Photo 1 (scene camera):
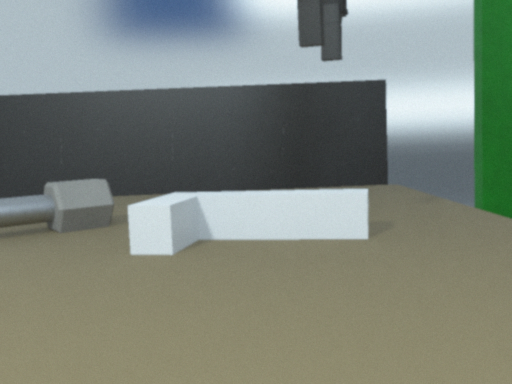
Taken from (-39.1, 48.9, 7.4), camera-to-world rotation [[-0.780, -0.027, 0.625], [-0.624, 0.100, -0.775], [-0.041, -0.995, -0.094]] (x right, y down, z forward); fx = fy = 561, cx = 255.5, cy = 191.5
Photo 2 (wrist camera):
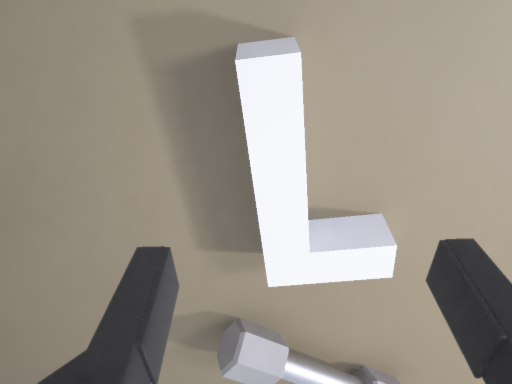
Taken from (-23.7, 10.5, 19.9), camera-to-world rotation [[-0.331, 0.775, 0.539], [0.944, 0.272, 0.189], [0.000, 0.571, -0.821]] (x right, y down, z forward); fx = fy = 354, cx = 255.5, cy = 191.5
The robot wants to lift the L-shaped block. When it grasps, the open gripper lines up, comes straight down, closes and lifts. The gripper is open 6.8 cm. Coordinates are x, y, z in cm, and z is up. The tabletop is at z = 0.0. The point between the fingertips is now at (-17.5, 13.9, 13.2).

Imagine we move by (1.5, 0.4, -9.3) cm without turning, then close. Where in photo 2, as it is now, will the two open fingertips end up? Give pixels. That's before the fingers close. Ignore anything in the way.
(211, 150) and (346, 146)

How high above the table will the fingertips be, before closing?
3.9 cm

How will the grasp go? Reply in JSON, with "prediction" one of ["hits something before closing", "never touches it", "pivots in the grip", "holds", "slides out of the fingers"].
{"prediction": "never touches it"}

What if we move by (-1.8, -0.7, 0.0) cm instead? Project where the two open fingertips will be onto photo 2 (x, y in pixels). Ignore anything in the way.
(159, 210) and (449, 202)

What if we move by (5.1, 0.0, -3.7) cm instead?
(166, 281) and (325, 277)

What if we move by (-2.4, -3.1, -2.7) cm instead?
(99, 112) and (345, 103)

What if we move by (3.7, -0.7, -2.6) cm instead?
(149, 276) and (328, 271)

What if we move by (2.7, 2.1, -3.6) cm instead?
(230, 256) and (399, 252)

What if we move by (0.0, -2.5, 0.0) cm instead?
(79, 244) and (347, 237)

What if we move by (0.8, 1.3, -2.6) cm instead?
(220, 235) and (418, 230)

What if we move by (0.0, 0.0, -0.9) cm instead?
(181, 243) and (418, 237)
